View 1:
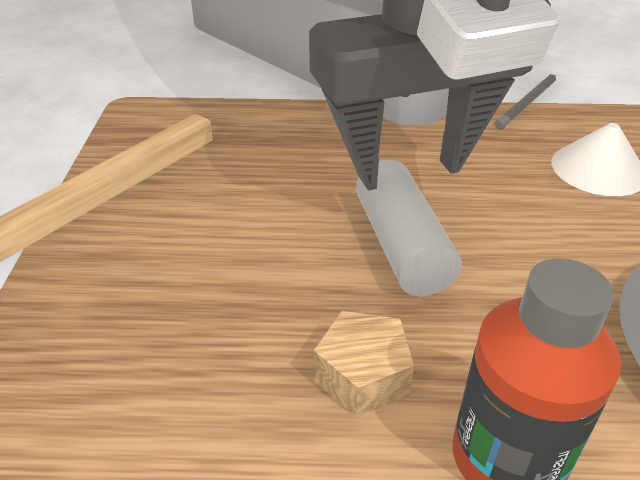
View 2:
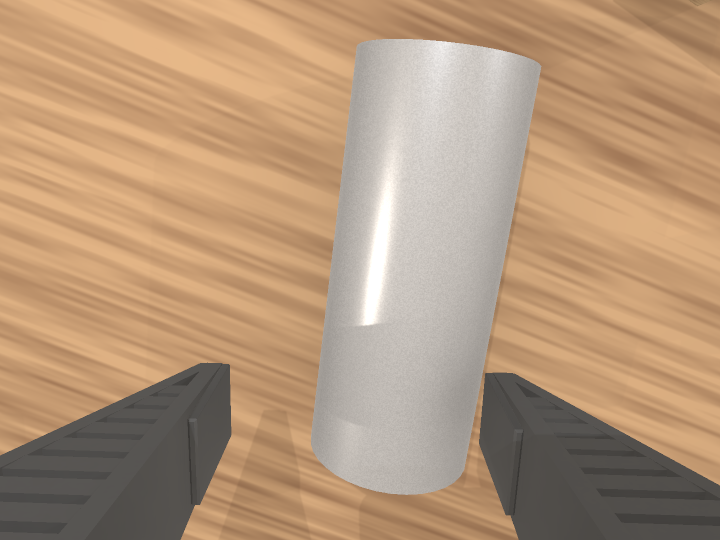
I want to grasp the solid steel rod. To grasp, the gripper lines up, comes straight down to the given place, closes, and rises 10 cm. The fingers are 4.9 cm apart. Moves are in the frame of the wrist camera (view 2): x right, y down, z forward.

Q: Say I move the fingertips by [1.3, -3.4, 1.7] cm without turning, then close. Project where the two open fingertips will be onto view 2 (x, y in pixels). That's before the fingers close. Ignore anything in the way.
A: [306, 231] and [523, 238]

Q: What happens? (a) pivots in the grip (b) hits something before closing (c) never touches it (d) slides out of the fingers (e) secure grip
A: e
